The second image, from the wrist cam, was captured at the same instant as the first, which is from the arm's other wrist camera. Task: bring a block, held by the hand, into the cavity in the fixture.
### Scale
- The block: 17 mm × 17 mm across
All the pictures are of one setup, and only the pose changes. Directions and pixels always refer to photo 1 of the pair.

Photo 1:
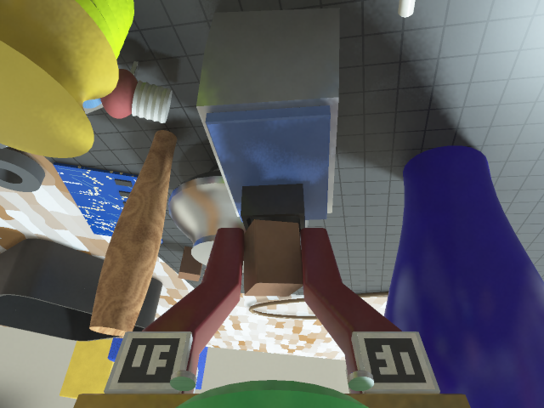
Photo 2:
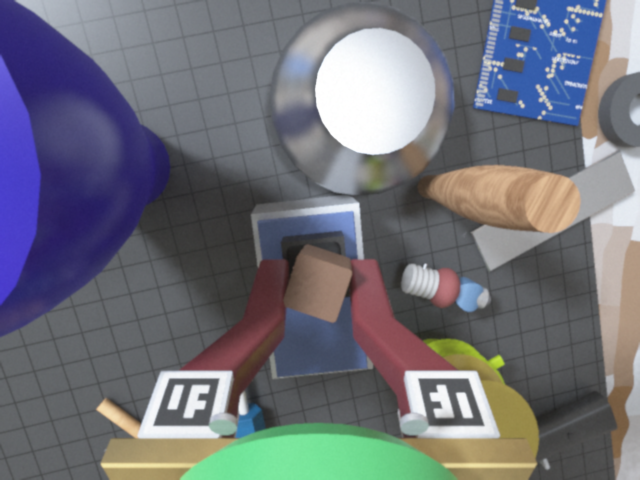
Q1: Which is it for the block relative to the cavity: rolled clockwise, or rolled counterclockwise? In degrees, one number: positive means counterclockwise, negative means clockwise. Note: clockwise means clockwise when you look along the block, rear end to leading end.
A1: -24
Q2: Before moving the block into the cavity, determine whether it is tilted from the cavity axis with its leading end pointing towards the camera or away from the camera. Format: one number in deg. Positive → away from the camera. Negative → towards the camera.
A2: -4
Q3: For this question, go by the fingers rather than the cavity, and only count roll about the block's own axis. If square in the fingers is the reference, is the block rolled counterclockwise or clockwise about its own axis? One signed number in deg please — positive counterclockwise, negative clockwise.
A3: -18
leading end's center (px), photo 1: (269, 230)
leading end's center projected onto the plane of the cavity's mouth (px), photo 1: (269, 227)
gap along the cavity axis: 1.2 mm

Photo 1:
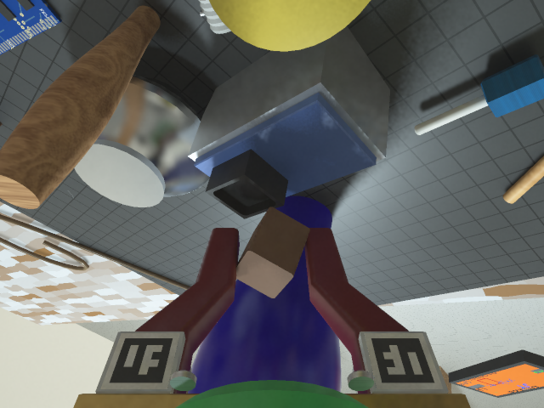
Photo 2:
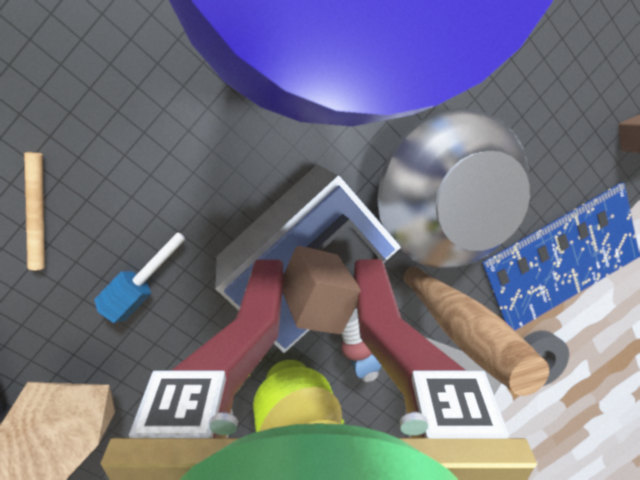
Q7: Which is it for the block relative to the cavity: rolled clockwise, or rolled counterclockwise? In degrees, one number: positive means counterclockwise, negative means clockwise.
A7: +28
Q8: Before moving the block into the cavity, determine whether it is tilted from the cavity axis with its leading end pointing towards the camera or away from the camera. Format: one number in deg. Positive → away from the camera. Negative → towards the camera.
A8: +15
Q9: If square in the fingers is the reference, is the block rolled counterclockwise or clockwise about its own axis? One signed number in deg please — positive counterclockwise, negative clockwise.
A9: -24
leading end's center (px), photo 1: (281, 230)
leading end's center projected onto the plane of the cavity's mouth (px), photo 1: (285, 204)
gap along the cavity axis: 11.9 mm

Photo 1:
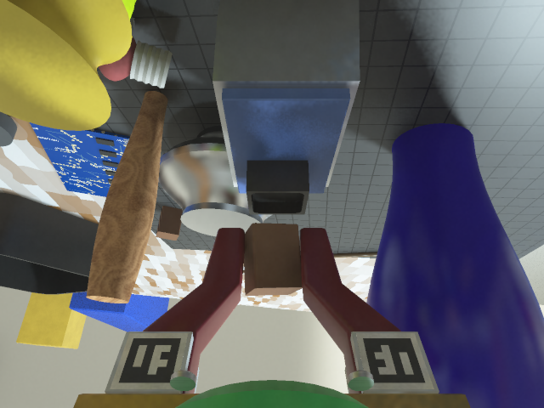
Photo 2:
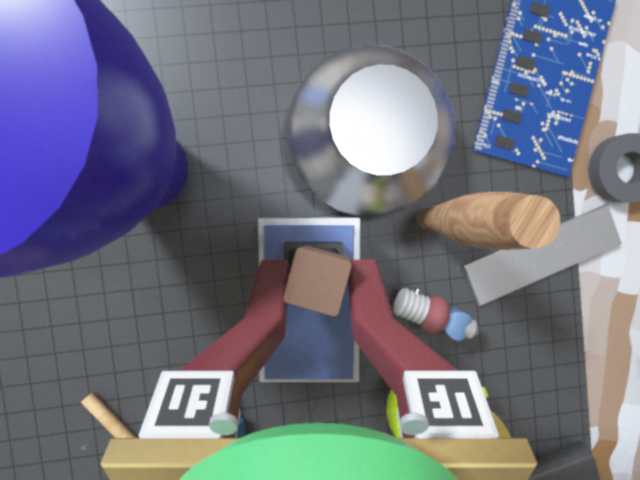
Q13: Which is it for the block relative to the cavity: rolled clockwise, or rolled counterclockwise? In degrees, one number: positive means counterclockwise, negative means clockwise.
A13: -15
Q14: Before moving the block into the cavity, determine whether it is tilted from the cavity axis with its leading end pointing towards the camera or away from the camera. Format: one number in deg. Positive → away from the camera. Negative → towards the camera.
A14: -3
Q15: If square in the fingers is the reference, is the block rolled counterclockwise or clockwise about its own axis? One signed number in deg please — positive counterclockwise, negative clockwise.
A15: -15
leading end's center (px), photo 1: (269, 230)
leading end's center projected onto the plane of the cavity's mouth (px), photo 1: (269, 204)
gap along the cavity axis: 10.4 mm

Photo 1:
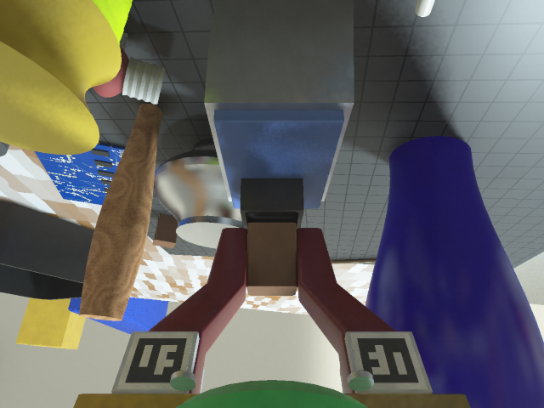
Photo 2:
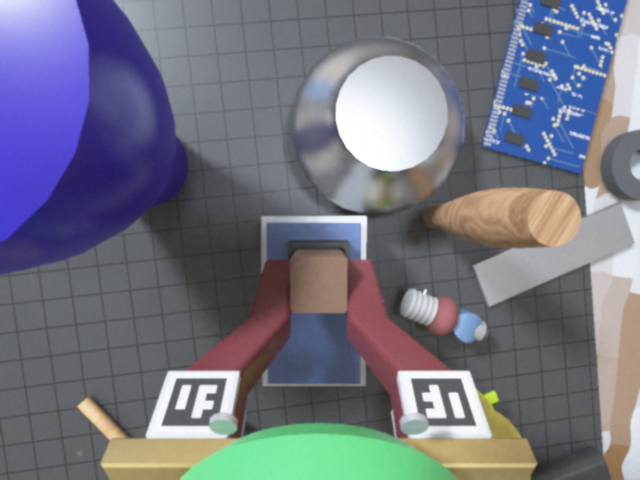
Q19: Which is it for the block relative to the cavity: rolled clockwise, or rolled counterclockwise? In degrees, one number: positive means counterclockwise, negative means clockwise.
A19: 0
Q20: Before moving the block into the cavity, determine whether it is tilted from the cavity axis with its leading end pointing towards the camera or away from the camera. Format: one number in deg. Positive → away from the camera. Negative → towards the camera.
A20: 0
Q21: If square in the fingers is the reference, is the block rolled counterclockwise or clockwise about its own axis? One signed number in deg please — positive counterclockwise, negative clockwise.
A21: 0
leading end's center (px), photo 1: (271, 230)
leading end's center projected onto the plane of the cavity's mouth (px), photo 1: (271, 221)
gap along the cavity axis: 3.6 mm

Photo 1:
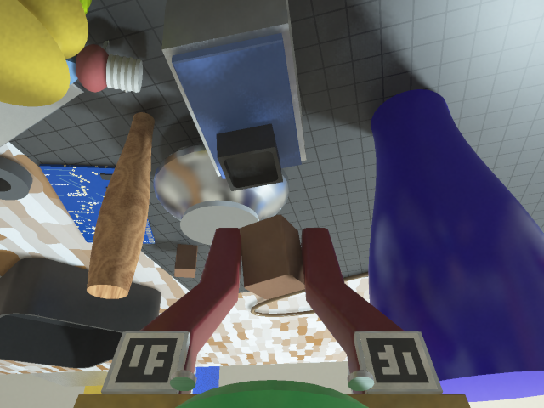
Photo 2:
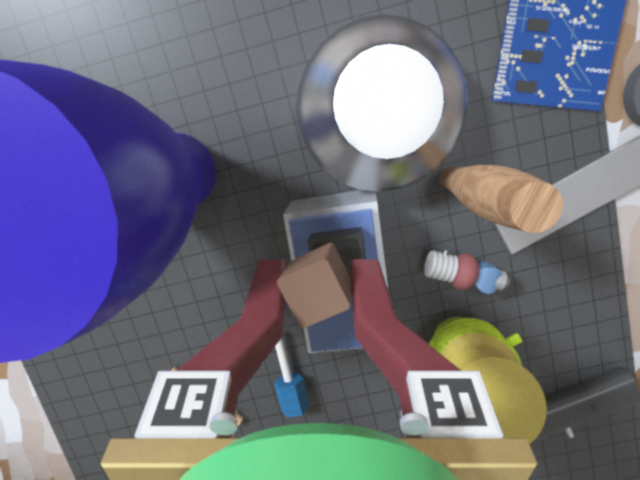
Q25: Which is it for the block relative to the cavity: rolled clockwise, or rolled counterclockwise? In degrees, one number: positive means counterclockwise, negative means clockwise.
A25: +18
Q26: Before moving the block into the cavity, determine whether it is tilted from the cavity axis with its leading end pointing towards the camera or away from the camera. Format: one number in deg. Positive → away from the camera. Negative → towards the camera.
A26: -2
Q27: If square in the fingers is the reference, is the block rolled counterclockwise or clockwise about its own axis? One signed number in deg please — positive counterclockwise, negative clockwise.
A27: +26
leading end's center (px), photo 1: (269, 230)
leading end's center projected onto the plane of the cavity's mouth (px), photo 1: (263, 176)
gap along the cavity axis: 25.6 mm

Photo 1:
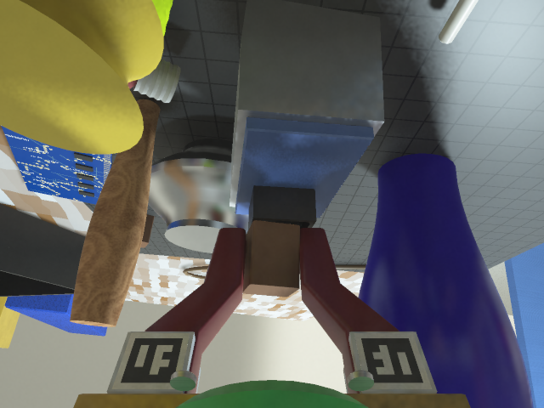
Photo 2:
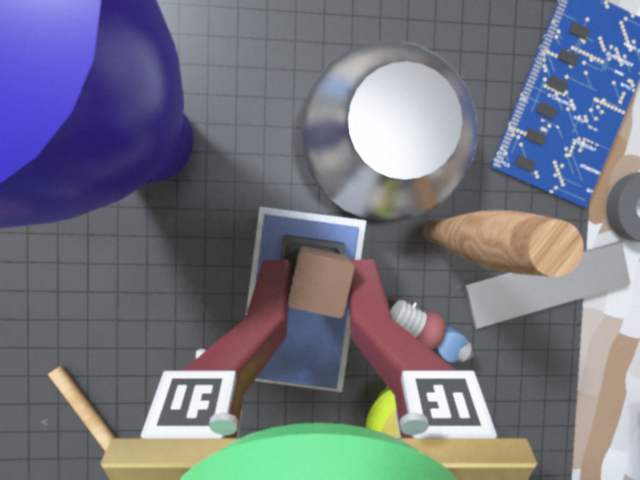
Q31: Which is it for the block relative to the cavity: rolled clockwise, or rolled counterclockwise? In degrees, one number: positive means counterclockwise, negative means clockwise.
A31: -5
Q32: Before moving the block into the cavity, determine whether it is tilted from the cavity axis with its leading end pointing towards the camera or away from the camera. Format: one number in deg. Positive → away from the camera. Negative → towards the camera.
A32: 0
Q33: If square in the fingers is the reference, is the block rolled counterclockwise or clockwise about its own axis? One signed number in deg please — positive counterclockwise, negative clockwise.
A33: -13
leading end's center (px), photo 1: (272, 230)
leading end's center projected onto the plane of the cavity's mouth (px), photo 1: (272, 229)
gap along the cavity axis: 0.5 mm
